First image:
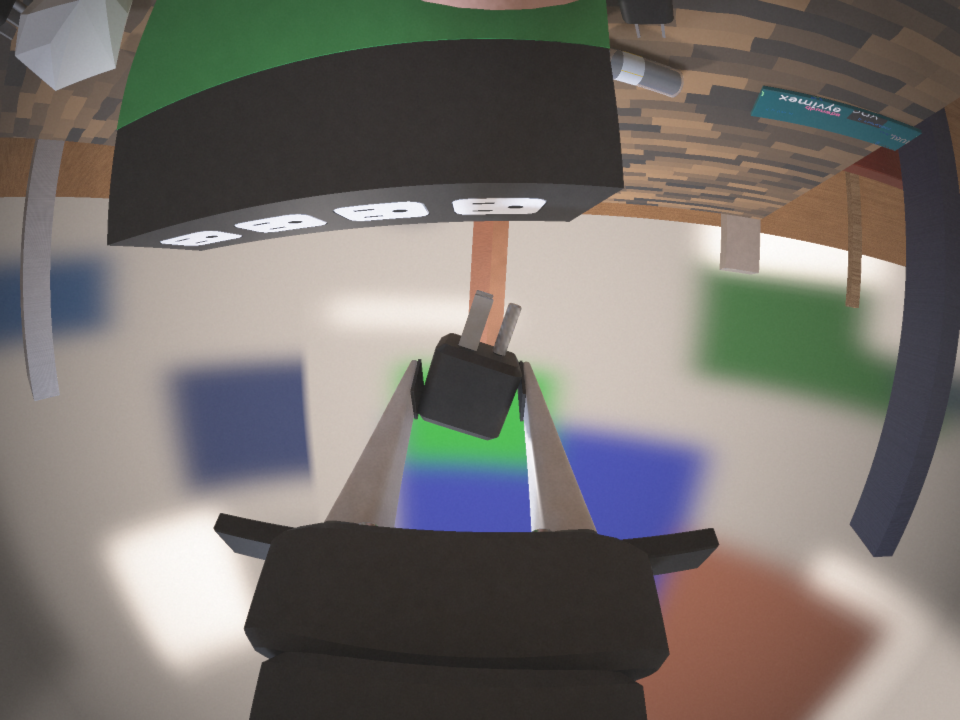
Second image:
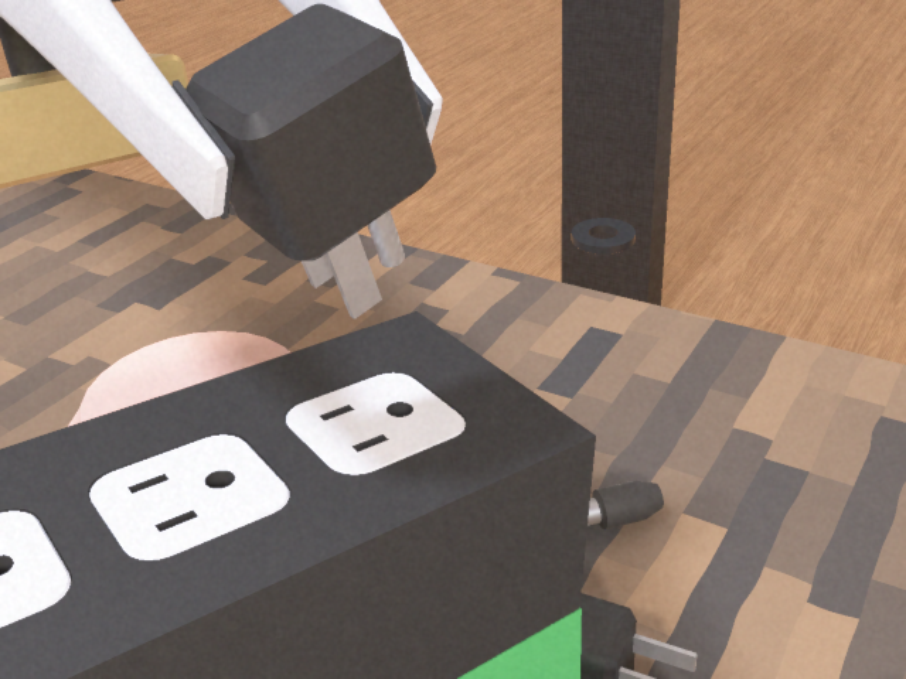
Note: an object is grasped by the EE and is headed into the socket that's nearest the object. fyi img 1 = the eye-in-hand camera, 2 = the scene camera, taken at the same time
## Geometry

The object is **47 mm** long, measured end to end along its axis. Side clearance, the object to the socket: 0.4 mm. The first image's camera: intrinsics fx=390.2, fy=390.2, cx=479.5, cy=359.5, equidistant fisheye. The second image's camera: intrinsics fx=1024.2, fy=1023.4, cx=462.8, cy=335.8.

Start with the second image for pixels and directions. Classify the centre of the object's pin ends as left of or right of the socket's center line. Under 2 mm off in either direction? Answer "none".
none

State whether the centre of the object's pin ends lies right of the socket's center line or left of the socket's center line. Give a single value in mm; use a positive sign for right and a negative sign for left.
0
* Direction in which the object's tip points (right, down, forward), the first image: [0.31, -0.91, -0.27]
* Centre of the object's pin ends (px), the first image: (499, 299)
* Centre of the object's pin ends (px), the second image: (368, 278)
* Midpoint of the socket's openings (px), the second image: (375, 419)

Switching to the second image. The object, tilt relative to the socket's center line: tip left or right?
Right
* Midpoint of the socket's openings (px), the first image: (498, 207)
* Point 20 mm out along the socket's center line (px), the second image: (372, 332)
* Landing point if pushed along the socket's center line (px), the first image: (497, 207)
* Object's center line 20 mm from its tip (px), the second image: (337, 193)

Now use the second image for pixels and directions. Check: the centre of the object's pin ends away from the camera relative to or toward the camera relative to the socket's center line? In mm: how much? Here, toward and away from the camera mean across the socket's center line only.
0 mm
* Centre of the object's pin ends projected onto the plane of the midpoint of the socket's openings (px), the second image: (373, 419)
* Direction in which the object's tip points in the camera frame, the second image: [0.20, 0.68, 0.71]

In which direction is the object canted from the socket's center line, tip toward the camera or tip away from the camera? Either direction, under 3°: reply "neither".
Away

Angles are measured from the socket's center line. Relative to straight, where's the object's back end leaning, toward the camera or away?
It's leaning toward the camera.
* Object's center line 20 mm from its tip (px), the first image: (480, 353)

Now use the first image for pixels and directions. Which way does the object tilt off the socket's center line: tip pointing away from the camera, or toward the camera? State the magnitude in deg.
4° toward

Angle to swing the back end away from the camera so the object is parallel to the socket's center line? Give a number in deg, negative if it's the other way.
-4
